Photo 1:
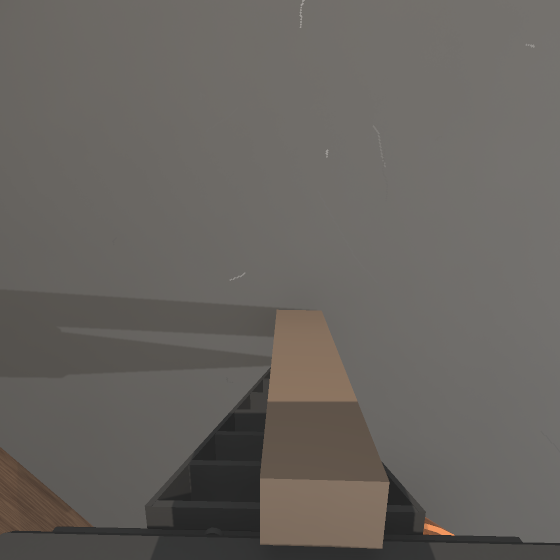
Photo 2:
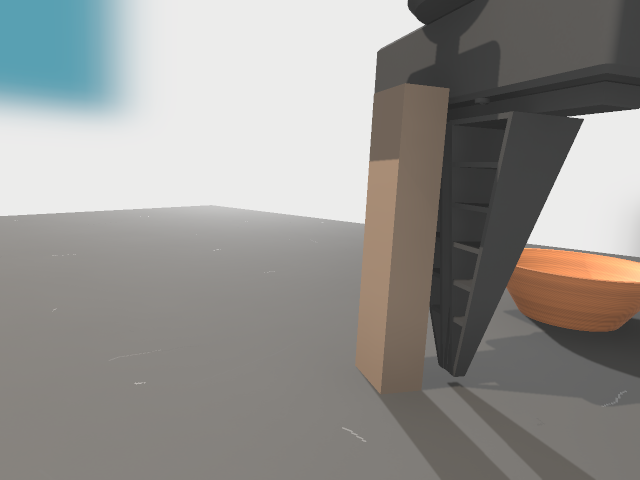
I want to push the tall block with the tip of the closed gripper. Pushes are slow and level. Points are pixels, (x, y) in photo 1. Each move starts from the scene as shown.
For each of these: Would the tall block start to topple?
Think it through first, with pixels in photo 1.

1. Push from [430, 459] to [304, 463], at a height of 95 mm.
Center of mass: [304, 373]
The push is 95 mm up, and the edge of the base is 14 mm past the center of mass.
Tipping takes table friction over about 0.1, and most tables have more.
Answer: Yes

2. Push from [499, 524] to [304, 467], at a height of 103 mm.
Center of mass: [304, 373]
The push is 103 mm up, and the edge of the base is 15 mm past the center of mass.
Tipping takes table friction over about 0.1, and most tables have more.
Answer: Yes
